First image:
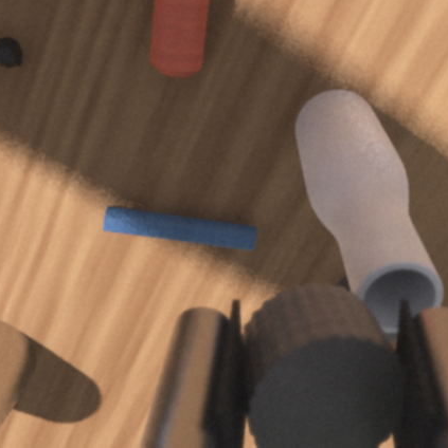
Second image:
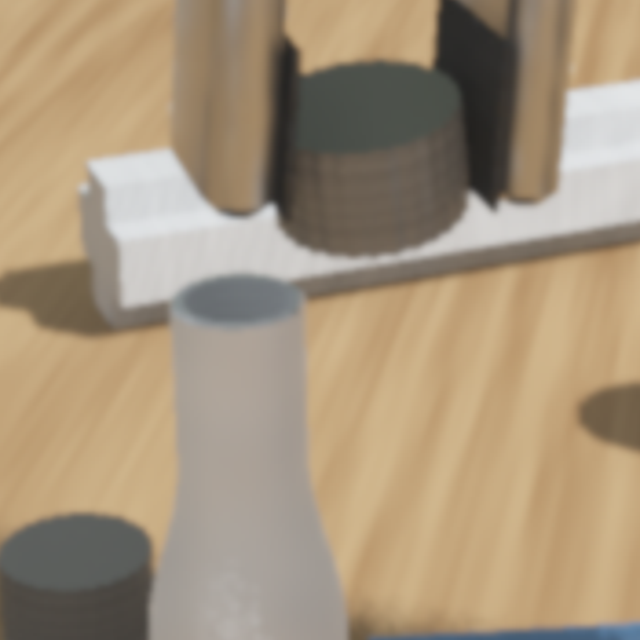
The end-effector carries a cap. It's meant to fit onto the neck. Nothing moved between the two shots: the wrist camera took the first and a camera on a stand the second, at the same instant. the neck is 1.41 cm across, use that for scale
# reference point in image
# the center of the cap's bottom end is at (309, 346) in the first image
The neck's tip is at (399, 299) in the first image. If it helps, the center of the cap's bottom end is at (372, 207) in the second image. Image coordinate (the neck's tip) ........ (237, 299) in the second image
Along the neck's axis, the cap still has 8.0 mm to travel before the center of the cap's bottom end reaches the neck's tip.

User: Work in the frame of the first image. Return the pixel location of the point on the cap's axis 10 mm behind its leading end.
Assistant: (326, 394)

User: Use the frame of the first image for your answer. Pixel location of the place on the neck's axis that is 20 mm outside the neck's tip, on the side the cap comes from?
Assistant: (437, 401)

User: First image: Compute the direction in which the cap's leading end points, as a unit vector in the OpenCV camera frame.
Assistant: [-0.20, -0.32, 0.93]

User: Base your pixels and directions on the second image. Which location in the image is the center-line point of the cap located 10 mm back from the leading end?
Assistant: (363, 124)

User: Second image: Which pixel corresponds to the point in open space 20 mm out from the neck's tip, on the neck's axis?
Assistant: (231, 118)

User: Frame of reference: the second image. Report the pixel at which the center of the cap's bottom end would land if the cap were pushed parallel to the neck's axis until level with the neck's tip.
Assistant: (373, 277)

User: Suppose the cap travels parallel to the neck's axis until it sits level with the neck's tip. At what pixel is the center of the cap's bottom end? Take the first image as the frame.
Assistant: (304, 309)

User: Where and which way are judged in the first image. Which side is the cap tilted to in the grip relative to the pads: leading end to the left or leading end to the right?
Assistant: left

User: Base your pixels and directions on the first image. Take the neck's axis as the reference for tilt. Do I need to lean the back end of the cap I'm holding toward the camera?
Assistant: No.

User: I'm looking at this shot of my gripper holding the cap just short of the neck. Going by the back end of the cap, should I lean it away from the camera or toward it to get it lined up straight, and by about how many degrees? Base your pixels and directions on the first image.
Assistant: Away from the camera, 5°

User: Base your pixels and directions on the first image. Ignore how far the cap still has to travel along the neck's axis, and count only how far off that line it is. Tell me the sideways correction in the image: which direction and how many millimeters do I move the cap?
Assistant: Right, 15 mm

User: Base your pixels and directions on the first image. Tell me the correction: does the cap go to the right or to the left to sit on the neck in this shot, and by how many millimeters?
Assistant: To the right, 15 millimeters

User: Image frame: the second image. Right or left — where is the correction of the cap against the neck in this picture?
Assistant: Left
